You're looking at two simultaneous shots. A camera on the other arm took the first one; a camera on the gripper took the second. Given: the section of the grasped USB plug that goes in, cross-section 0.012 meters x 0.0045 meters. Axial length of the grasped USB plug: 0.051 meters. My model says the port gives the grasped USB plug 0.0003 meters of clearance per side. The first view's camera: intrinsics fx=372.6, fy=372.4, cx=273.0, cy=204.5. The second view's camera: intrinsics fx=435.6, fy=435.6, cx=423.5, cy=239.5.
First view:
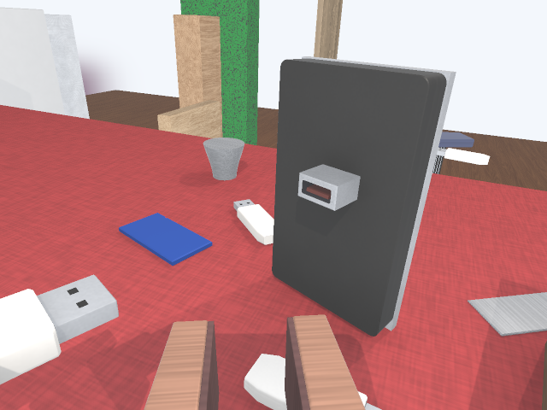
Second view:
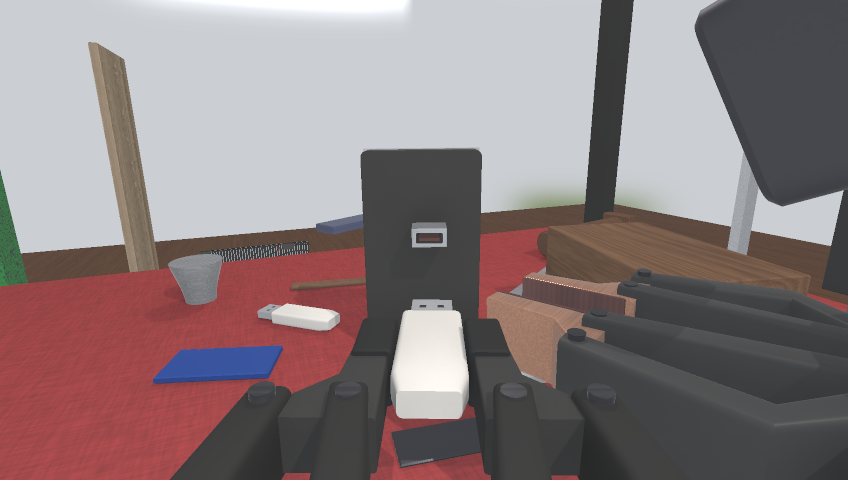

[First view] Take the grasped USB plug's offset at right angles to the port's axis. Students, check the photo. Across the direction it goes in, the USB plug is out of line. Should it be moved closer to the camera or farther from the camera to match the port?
Closer

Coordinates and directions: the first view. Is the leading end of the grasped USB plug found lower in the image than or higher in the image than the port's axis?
lower

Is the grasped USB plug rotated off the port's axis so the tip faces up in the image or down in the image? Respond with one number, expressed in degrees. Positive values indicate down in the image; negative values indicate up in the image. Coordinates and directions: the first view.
2
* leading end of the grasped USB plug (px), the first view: (106, 294)
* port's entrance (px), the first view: (316, 191)
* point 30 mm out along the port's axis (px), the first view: (252, 218)
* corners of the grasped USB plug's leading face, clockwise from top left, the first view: (94, 273), (117, 300), (119, 316), (97, 289)
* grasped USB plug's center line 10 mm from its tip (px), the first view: (57, 315)
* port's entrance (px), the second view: (429, 238)
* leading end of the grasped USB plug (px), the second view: (432, 306)
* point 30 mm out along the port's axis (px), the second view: (430, 256)
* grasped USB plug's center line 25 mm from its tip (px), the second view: (431, 343)
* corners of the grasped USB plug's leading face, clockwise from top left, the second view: (412, 299), (451, 299), (451, 313), (412, 312)
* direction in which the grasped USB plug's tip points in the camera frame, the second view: [0.03, -0.23, 0.97]
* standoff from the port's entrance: 73.8 mm
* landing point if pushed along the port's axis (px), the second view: (429, 245)
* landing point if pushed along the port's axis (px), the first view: (314, 200)

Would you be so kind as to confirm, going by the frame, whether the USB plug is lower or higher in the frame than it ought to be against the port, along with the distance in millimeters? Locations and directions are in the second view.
Lower, 3.3 mm

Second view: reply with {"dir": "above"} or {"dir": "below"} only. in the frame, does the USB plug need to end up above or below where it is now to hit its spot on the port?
{"dir": "above"}
